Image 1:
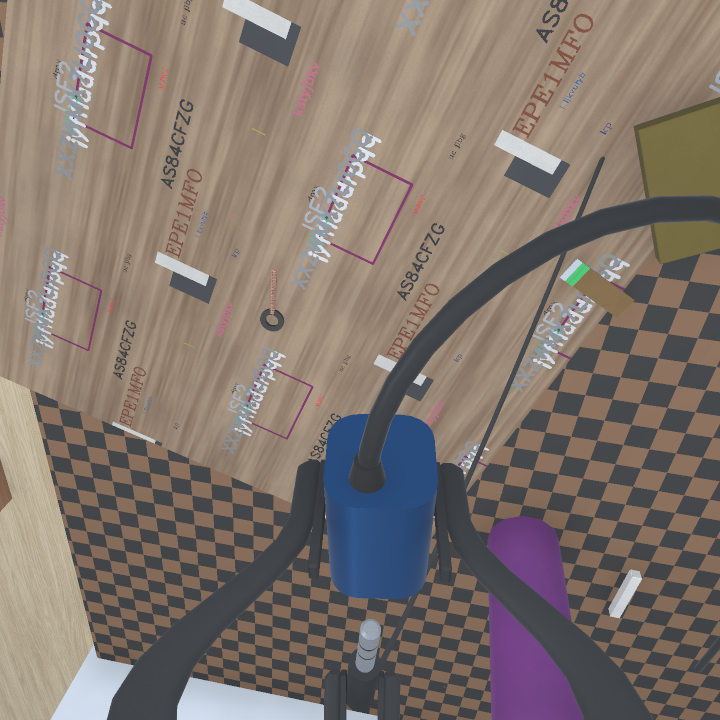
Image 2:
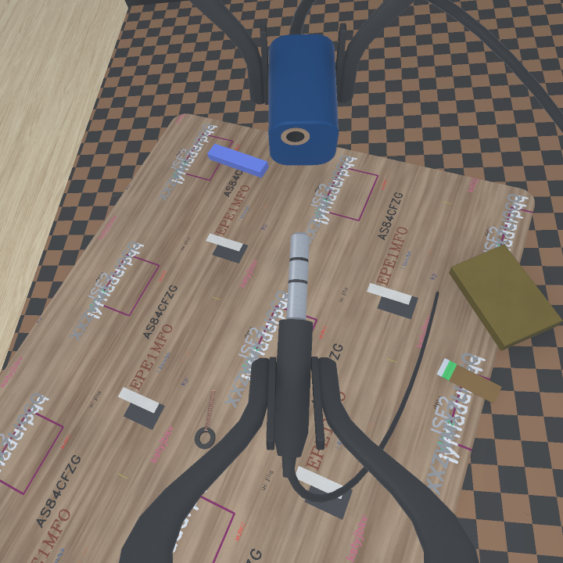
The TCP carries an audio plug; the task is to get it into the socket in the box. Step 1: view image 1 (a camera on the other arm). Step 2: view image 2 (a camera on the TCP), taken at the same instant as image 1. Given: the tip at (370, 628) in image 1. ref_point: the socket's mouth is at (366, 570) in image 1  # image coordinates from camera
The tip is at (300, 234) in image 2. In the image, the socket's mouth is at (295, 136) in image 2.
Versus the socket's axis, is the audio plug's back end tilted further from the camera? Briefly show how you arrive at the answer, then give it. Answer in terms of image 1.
Tip at (370, 628)
50 mm back along its center line: (361, 683)
If it were straight, that would be at (369, 694)
The difference has a component of 10.7 px further from the camera
At about 2.95 px/mm, that's 10.7 / 2.95 = 3.6 mm
Its back end leans asin(3.6 / 50) = 4° that way, so its tip points nearer to the camera
Answer: yes
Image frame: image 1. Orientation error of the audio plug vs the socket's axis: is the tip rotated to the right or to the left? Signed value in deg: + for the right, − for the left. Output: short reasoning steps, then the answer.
Tip at (370, 628)
50 mm back along its center line: (361, 683)
If it were straight, that would be at (369, 694)
The difference has a component of 8.7 px to the left
At about 2.79 px/mm, that's 8.7 / 2.79 = 3.1 mm
Its back end leans asin(3.1 / 50) = 4° that way, so its tip points to the right
Answer: 4
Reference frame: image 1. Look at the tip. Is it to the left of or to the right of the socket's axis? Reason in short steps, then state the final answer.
Tip at (370, 628), socket at (366, 570)
Gap along the axis ≈ 36.9 mm
Pushed straight in, it lands at (371, 562)
Its miss has a component of 4.7 px to the right
Scale that way ≈ 3.81 px/mm
Offset = 4.7 / 3.81 = 1.2 mm
Answer: right
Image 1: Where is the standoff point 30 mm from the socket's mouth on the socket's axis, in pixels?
(366, 625)
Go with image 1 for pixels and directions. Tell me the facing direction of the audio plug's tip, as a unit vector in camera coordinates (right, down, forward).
[0.06, -0.71, -0.70]
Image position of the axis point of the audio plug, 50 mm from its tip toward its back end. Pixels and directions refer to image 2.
(292, 385)
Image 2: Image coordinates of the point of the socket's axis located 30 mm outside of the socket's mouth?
(296, 212)
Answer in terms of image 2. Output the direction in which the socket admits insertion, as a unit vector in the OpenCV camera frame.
[-0.01, -0.95, 0.31]
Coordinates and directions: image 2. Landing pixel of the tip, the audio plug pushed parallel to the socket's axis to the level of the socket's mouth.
(298, 140)
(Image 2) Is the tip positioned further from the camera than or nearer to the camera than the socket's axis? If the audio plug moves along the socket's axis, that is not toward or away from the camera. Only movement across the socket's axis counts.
further
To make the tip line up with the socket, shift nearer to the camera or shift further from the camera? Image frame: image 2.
nearer
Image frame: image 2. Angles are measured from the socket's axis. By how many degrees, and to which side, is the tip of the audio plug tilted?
4° to the right
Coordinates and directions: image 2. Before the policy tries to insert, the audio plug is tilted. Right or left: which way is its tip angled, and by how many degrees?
Right, 4 degrees
